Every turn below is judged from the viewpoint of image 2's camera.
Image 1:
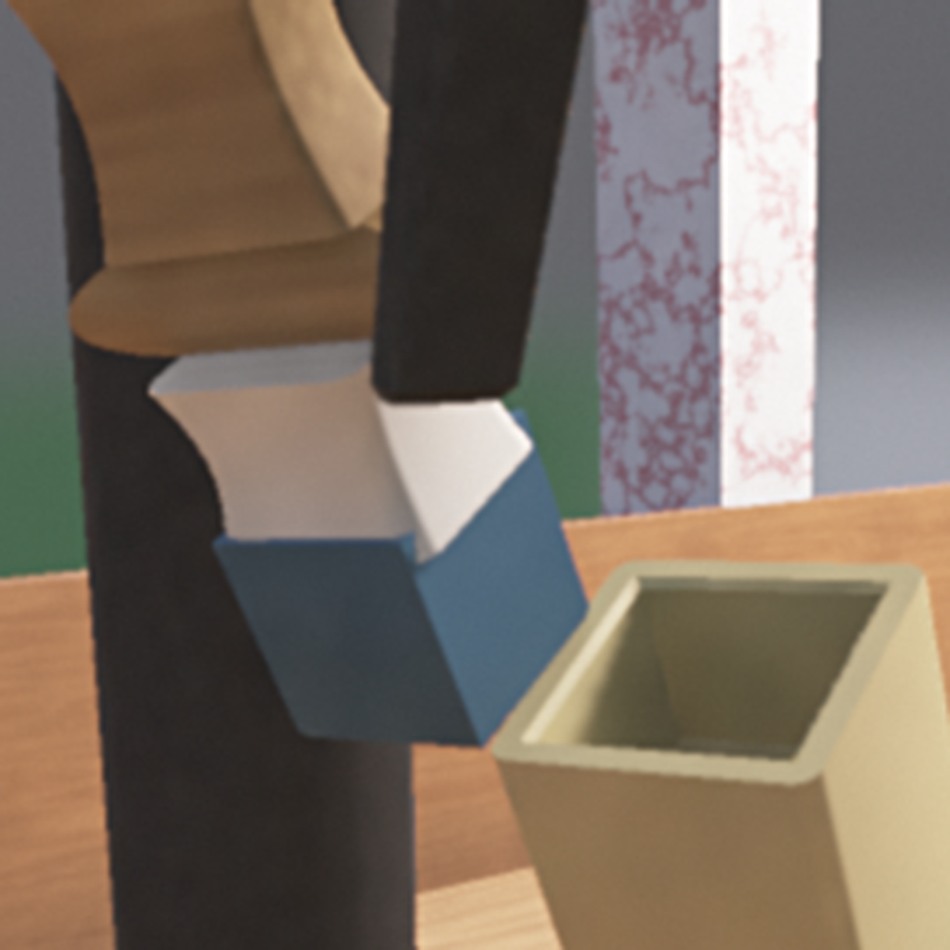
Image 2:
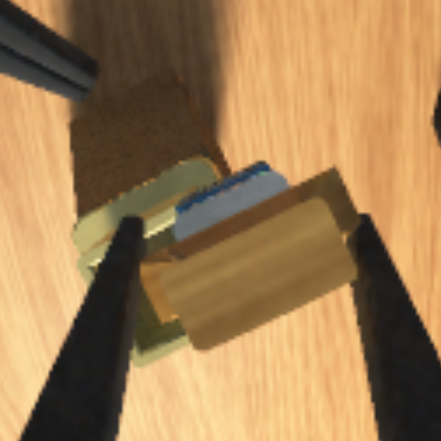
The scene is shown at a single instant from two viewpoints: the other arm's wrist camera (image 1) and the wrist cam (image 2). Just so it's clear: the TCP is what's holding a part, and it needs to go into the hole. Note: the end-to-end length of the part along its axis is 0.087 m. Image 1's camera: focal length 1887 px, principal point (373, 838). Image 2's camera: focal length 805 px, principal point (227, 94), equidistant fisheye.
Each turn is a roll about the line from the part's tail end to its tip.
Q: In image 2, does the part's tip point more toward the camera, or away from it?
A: away
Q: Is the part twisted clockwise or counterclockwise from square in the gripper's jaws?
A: counterclockwise
